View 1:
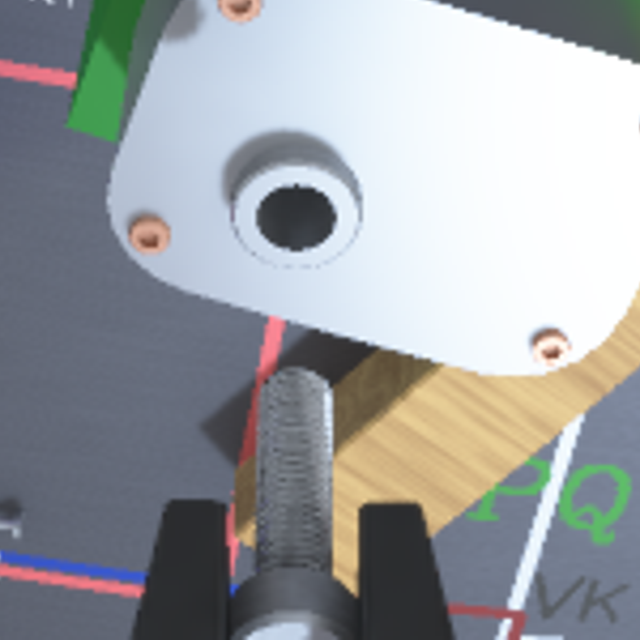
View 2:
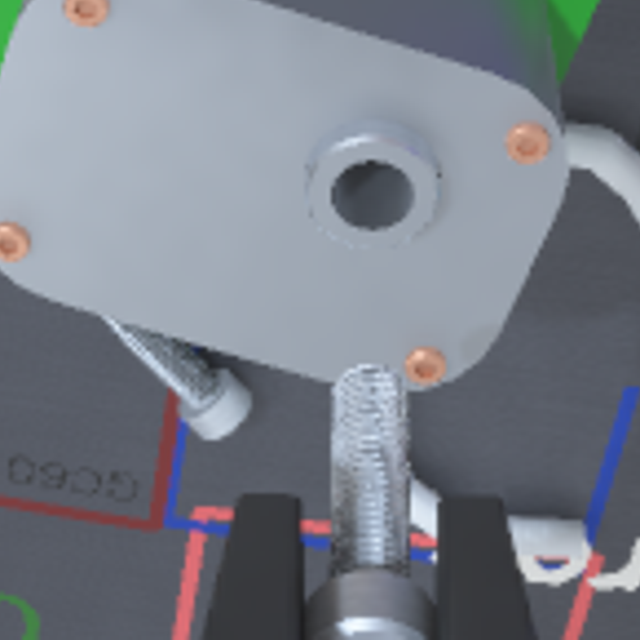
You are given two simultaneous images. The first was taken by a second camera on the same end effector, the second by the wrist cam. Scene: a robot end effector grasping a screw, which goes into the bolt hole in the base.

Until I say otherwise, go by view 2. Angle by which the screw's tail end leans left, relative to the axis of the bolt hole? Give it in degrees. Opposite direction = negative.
0

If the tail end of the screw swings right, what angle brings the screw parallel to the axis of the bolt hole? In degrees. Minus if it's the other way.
0
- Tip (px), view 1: (294, 394)
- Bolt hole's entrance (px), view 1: (296, 218)
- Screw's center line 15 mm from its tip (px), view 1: (293, 515)
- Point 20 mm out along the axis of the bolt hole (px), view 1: (295, 346)
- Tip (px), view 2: (371, 391)
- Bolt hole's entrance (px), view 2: (372, 195)
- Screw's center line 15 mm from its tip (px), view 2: (370, 517)
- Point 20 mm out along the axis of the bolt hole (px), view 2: (371, 329)
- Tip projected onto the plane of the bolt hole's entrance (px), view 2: (372, 201)
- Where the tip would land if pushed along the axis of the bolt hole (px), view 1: (296, 212)
